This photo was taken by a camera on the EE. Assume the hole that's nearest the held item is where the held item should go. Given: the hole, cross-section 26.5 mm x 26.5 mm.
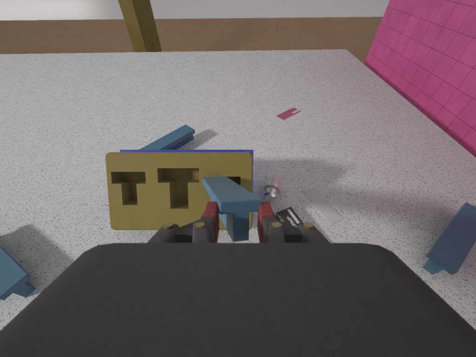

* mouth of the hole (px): x=228, y=188
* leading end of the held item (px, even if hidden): x=214, y=188
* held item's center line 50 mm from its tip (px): x=222, y=198
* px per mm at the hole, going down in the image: 0.9
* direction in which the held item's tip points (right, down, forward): [-0.25, -0.12, 0.96]
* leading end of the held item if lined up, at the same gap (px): x=228, y=189
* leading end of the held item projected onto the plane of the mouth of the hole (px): x=215, y=187

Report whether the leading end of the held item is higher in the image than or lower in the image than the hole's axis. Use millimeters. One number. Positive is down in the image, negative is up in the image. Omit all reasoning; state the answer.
-1.5

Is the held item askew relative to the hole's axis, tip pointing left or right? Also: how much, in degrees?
left, 14°

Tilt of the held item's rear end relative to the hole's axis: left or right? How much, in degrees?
right, 14°
